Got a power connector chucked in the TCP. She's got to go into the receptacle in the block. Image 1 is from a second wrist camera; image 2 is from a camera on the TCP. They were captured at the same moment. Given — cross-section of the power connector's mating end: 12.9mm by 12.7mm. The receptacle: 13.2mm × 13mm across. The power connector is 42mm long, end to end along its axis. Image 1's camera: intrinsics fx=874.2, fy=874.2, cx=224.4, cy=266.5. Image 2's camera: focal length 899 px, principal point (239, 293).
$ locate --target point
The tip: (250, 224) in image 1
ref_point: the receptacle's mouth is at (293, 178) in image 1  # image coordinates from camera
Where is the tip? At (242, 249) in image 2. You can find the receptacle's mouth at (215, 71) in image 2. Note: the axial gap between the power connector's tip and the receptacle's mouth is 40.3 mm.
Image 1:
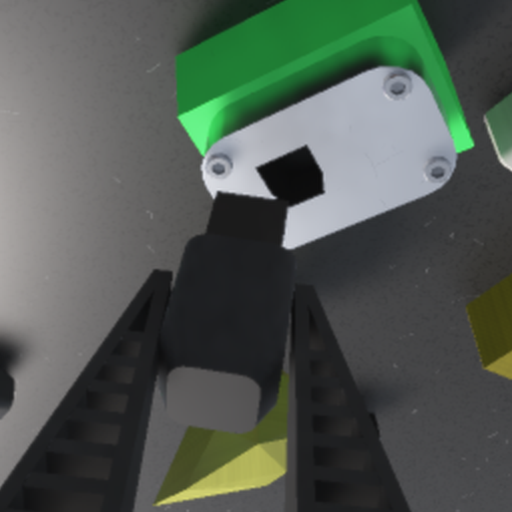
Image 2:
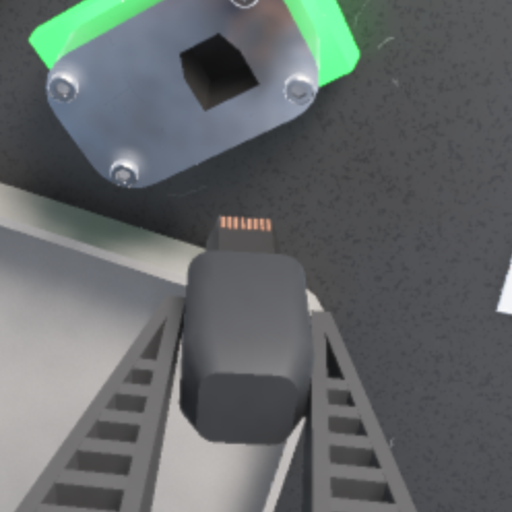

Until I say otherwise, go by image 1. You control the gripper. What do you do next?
Swing the power connector's tail end 5° right and 3° closer to the camera, pivoting on its tip. Twist it 34° counterclockwise, as seen from its tail end. Shift the power connector 8 mm right and 15 mm farther from the camera. Then guide it straight in.
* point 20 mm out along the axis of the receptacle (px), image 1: (293, 229)
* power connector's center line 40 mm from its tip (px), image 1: (214, 392)
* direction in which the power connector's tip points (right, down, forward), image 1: [0.15, -0.64, 0.75]
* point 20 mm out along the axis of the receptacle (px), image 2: (205, 116)
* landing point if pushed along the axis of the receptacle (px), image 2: (255, 139)
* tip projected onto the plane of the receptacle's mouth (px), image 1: (259, 117)
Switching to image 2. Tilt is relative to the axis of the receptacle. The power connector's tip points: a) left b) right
a
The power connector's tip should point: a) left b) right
b
